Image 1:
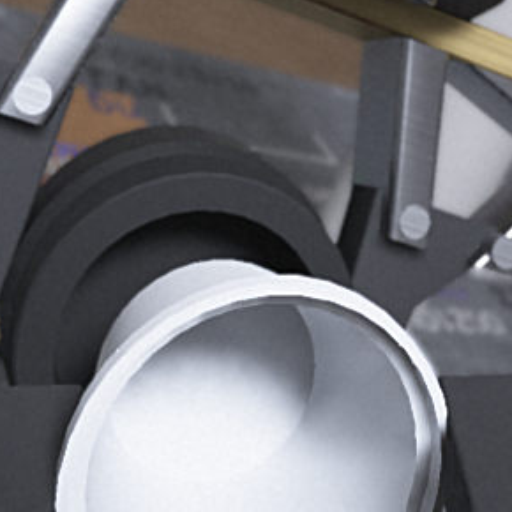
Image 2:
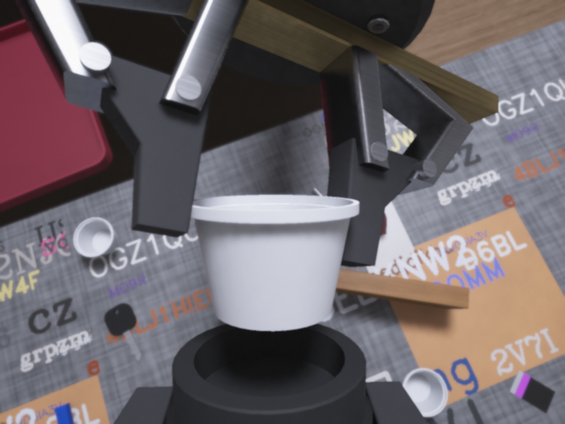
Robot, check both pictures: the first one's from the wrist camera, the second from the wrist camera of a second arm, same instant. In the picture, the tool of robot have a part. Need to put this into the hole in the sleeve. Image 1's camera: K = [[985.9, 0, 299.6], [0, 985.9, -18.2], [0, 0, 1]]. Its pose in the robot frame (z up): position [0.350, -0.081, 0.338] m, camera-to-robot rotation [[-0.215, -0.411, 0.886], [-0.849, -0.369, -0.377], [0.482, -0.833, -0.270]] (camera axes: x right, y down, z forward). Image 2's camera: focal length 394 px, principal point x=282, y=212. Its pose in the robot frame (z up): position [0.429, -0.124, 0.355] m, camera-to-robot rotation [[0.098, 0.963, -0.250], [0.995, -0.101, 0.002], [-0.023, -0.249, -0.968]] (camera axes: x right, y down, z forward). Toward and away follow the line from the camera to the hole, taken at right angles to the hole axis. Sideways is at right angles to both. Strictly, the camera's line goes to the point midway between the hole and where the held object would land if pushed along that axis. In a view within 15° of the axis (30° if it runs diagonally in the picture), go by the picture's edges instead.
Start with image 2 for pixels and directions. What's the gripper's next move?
It's lined up and straight, so guide it straight in.
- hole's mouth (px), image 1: x=194, y=346
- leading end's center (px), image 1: x=211, y=373
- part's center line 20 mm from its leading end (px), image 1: x=258, y=471
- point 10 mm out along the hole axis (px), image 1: x=211, y=383
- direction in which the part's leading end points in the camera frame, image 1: [-0.29, -0.05, 0.96]
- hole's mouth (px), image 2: x=269, y=353
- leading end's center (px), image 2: x=272, y=306
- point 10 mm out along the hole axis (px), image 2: x=269, y=308
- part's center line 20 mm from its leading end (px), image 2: x=272, y=211
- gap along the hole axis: 10.9 mm
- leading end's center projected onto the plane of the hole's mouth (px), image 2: x=273, y=356
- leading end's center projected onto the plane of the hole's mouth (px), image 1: x=192, y=333
